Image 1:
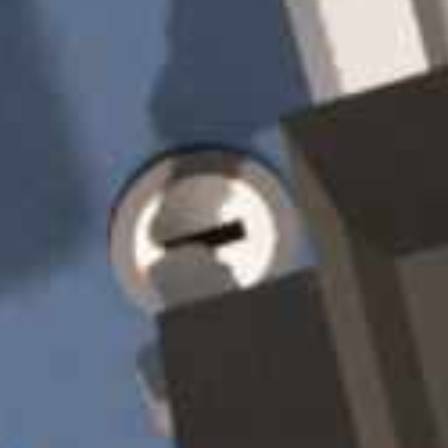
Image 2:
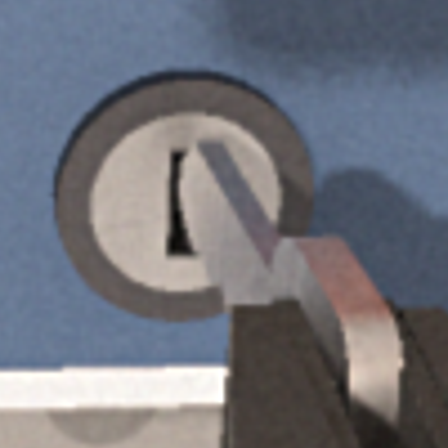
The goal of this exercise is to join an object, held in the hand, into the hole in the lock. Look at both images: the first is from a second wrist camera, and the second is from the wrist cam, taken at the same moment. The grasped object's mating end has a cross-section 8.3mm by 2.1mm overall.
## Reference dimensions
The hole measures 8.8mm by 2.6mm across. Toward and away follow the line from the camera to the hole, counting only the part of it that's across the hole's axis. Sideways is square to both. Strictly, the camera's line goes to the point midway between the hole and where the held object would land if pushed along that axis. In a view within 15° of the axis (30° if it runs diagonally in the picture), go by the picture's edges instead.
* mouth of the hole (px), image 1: (204, 241)
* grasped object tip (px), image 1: (180, 257)
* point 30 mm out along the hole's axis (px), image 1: (256, 351)
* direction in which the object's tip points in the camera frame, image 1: [-0.02, -0.28, 0.96]
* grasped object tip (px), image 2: (194, 178)
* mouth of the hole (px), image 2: (185, 203)
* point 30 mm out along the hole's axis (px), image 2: (250, 368)
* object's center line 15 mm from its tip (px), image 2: (242, 263)
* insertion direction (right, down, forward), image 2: [-0.02, -0.41, 0.91]
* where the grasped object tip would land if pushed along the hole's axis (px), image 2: (189, 166)
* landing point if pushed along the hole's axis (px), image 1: (176, 248)
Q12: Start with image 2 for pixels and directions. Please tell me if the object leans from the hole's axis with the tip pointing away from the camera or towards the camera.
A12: towards
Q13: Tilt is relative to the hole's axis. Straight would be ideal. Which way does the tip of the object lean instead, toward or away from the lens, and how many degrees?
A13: Toward the lens, 5°
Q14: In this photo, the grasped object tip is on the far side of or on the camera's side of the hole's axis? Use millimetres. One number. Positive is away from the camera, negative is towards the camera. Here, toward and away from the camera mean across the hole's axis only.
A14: -2.7
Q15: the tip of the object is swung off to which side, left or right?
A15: left
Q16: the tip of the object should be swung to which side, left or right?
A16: right
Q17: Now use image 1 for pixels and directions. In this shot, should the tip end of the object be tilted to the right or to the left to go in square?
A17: It should be tilted to the right.
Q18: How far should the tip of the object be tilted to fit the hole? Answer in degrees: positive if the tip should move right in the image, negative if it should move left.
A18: +4°
